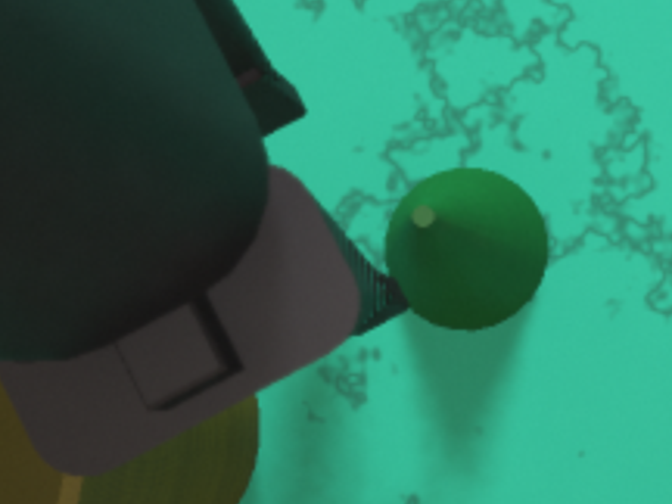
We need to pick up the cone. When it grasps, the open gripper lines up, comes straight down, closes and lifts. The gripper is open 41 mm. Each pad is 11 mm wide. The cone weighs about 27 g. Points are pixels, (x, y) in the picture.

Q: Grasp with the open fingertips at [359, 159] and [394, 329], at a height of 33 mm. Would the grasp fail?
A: Yes.
